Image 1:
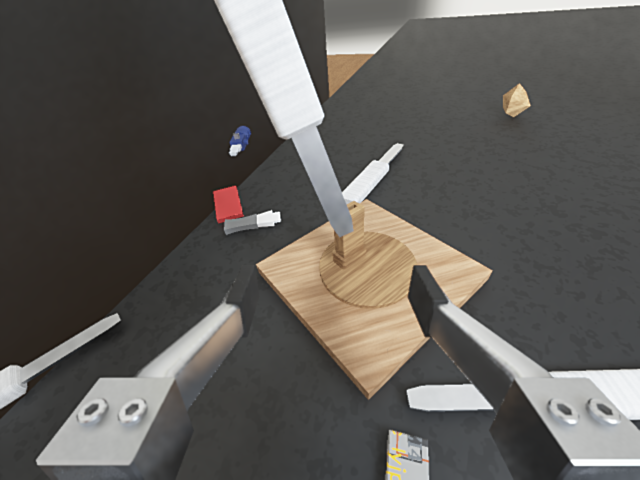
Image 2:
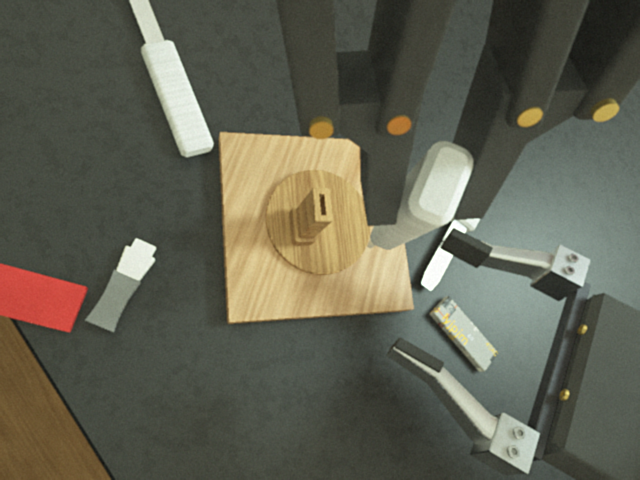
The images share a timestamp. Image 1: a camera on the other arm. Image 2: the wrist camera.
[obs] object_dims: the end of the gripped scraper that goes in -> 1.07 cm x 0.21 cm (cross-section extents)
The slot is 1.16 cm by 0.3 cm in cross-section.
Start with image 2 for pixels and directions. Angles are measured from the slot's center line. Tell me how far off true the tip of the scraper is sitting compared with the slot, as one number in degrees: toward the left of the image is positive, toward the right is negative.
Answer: -16°
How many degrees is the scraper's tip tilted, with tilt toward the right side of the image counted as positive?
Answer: 16°
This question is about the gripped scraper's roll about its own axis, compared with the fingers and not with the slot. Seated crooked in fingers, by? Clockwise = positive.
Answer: +27°
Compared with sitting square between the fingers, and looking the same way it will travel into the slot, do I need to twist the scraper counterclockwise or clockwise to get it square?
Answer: counterclockwise
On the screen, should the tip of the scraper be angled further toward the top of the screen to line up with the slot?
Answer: No
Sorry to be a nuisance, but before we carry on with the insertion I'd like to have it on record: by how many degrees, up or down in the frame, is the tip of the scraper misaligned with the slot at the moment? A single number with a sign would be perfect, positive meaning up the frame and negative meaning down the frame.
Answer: +10°
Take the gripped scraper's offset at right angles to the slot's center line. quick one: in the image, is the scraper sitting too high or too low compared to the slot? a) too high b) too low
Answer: b
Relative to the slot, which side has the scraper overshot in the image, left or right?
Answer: Right
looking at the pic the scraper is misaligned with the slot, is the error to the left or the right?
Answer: to the right
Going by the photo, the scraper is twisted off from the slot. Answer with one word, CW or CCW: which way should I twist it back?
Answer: CCW
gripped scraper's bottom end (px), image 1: (346, 233)
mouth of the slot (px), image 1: (348, 209)
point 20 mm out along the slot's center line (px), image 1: (347, 180)
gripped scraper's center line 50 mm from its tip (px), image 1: (306, 139)
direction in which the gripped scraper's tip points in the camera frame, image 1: [0.37, 0.76, 0.53]
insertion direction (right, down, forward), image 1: [0.09, 0.72, 0.69]
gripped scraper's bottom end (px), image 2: (370, 239)
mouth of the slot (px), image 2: (322, 204)
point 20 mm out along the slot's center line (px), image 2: (335, 190)
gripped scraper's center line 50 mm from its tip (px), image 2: (387, 226)
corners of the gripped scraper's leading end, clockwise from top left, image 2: (372, 232), (374, 233), (369, 246), (367, 245)
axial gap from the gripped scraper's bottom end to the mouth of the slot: 7.2 mm
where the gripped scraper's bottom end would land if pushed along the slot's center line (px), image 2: (365, 243)
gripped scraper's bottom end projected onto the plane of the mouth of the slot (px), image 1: (346, 243)
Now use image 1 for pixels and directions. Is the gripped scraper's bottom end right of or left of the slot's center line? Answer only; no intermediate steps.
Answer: left
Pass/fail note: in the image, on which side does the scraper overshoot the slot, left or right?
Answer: Left
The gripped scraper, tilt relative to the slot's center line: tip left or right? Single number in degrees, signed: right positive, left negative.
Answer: 17
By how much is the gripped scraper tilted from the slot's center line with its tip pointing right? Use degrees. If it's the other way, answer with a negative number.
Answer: 17
